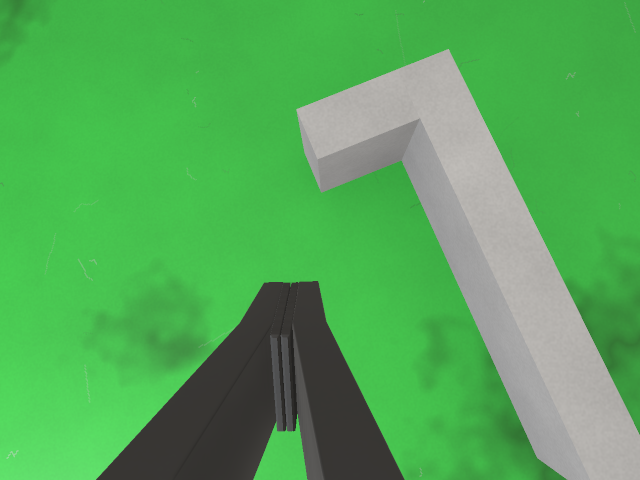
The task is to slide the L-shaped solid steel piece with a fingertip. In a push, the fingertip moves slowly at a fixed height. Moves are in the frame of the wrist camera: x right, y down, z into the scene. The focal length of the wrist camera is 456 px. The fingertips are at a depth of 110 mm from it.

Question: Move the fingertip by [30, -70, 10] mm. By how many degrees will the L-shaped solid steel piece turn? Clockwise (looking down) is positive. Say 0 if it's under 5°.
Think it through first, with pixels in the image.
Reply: The push goes from [293, 322] to [408, 50].
In the image, it goes mostly up.
The center of mass is at [465, 238]. Projected to the push's height, it's at [479, 230].
The push's line passes left of the center of mass.
Pushing up, left of the center of mass, turns it clockwise.
Answer: 32

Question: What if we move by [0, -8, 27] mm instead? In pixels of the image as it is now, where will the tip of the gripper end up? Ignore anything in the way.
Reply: [298, 278]
